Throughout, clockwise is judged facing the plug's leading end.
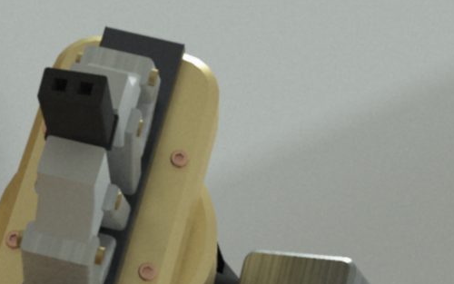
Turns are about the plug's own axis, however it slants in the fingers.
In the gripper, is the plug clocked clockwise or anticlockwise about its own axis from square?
Anticlockwise
